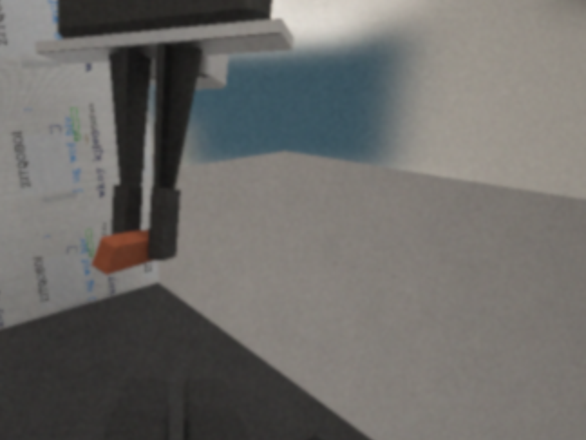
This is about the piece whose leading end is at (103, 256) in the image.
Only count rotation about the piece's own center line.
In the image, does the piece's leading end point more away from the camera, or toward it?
toward
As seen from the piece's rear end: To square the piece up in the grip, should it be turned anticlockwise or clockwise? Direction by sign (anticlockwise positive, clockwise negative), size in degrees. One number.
-20
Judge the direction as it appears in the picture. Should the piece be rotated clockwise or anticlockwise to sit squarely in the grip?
anticlockwise
